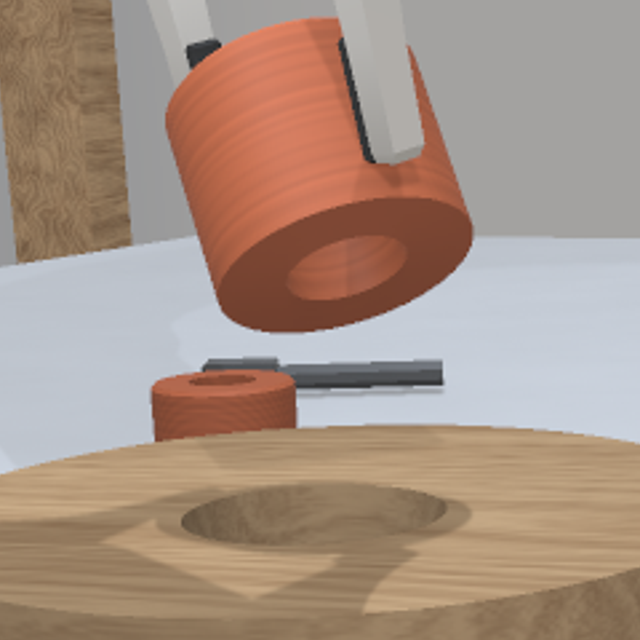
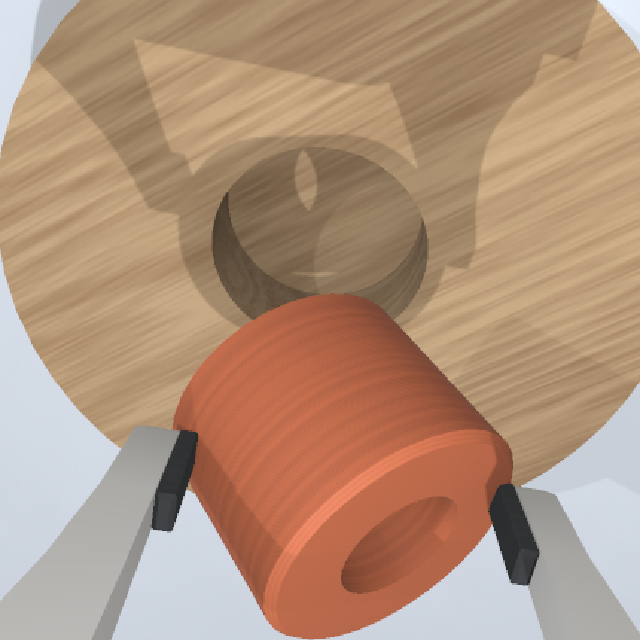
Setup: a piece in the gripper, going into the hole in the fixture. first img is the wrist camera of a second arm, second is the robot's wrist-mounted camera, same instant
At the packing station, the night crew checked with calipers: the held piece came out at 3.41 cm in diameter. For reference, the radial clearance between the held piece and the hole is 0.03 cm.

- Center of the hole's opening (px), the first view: (315, 513)
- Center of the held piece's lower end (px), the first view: (347, 268)
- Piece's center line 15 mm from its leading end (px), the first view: (314, 167)
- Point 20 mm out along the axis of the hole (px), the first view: (305, 360)
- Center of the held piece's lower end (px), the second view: (292, 398)
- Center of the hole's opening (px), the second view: (320, 252)
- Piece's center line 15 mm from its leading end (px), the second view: (350, 477)
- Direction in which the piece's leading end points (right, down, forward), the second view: [-0.52, -0.62, 0.58]
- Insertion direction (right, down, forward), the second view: [0.01, -0.56, 0.83]
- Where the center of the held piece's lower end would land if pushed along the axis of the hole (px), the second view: (309, 287)
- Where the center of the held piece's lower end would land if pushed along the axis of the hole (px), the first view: (360, 505)
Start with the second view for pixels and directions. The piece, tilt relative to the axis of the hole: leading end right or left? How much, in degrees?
33.8° left
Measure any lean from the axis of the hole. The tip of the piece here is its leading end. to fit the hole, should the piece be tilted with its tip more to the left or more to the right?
right
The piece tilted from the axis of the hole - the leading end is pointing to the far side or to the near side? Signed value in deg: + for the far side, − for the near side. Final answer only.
-6.9
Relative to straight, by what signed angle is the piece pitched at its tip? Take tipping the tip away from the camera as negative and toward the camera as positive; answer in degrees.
+6.9°
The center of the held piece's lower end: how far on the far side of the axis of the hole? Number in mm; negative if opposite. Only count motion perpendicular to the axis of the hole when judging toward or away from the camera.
6.5
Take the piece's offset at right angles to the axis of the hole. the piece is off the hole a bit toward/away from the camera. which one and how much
away, 6.5 mm
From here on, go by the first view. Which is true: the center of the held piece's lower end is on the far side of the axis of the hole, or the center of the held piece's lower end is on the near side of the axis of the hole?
Far side
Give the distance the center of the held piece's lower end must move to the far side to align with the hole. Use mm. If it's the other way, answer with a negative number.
-2.8
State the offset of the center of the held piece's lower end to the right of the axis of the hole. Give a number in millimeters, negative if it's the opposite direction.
6.0
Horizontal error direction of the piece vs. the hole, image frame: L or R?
R
